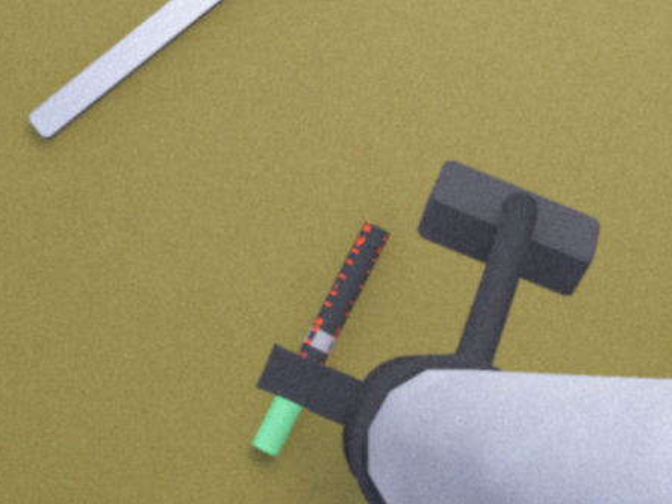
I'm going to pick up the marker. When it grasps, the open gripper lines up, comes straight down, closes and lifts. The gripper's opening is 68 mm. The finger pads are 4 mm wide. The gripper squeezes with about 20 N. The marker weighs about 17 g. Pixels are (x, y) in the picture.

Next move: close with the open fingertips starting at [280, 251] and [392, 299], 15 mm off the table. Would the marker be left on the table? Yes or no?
Yes
